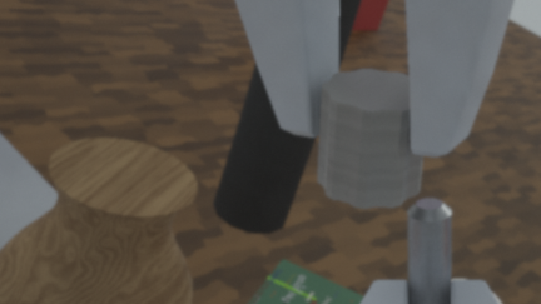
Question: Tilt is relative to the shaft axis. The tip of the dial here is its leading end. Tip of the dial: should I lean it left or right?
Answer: Right.

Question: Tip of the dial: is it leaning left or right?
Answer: Left.

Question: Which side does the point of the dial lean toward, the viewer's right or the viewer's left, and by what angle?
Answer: The viewer's left, 5.4°

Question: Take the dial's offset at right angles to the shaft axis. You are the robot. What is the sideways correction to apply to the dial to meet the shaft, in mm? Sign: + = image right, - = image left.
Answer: +10 mm

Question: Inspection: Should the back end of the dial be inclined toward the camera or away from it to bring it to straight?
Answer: The back end should be inclined 6.2° away from the camera.

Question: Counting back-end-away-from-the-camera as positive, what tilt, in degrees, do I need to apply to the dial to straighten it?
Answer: 6.2 degrees

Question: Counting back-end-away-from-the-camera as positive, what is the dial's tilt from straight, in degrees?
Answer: -6.2 degrees
